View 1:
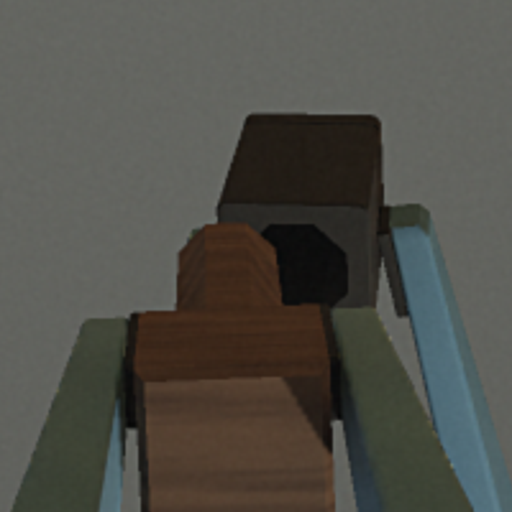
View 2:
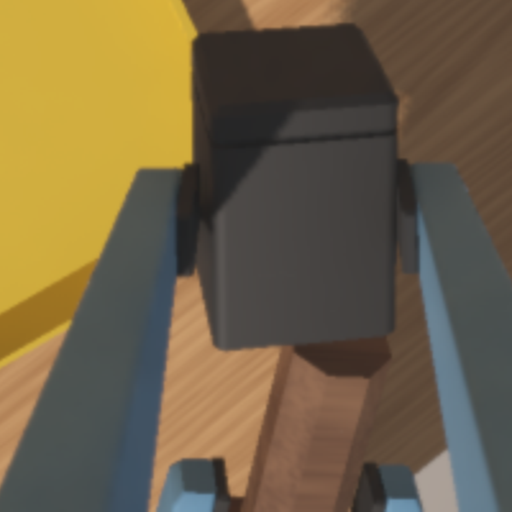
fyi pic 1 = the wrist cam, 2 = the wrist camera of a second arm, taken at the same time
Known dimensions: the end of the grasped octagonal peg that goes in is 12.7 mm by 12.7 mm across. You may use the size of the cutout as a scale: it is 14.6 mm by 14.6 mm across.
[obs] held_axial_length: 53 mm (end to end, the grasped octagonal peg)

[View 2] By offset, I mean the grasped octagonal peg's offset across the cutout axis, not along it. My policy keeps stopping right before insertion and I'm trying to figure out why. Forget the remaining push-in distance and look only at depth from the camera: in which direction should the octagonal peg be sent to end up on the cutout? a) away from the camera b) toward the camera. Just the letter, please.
b
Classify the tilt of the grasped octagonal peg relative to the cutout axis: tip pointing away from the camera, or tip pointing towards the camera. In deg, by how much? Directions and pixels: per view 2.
7.4° towards
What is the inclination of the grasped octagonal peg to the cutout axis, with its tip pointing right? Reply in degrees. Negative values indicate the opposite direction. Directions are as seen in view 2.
11.4
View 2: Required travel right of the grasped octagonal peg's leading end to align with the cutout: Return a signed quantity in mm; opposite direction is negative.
-6.0
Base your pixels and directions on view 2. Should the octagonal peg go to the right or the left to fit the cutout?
It should go to the left.
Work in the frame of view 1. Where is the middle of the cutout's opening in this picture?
(294, 271)
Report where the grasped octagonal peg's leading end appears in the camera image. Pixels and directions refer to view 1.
(227, 269)
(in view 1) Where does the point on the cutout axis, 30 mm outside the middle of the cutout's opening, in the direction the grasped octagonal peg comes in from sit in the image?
(268, 399)
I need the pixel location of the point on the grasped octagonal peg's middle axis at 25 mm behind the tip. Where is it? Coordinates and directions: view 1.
(230, 347)
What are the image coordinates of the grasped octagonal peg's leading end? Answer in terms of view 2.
(339, 339)
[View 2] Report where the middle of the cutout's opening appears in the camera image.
(290, 293)
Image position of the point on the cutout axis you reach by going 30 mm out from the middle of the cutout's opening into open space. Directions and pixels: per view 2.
(290, 508)
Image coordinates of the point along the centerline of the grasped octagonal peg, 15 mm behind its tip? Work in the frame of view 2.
(315, 430)
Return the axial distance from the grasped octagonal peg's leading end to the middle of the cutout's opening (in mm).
11.5
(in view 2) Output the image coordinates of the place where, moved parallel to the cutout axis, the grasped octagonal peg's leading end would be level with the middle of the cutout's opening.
(340, 257)
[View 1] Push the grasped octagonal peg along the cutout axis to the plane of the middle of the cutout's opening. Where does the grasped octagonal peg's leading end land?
(239, 227)
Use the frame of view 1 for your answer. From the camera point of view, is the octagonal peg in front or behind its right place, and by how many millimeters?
In front, 4.4 mm
